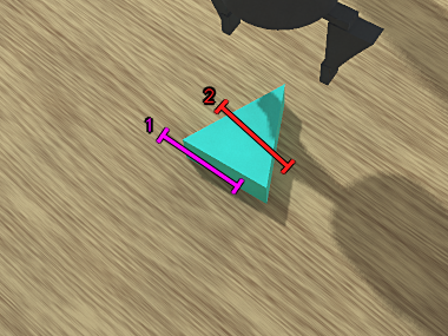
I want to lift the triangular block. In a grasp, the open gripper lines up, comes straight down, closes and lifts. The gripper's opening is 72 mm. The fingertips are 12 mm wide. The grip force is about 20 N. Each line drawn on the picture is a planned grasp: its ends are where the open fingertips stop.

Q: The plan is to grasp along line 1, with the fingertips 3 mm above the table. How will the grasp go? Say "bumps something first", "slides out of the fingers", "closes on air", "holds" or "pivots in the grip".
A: bumps something first
